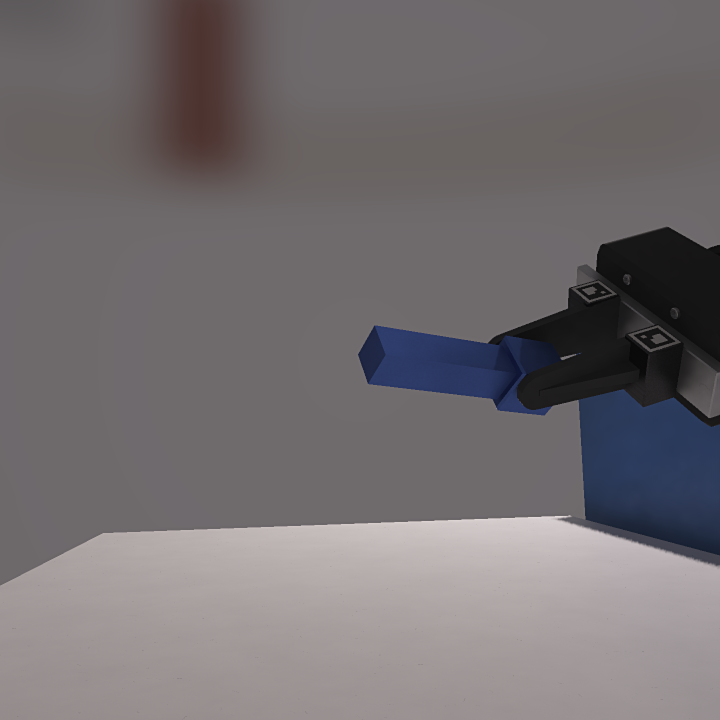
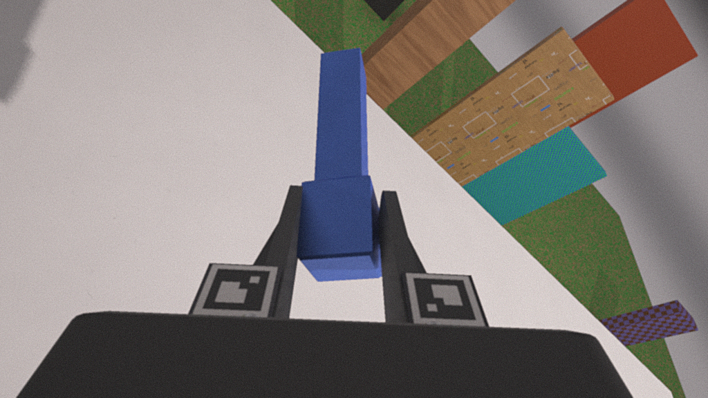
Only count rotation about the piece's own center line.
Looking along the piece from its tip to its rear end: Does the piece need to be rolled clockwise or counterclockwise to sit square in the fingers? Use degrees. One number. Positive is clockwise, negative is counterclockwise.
-14
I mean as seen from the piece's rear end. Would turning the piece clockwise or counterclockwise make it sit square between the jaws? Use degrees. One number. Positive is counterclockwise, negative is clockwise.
-14
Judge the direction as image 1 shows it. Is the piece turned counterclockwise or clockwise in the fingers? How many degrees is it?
clockwise, 14 degrees
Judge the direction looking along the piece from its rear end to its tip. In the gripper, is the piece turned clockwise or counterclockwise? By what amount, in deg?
counterclockwise, 14 degrees
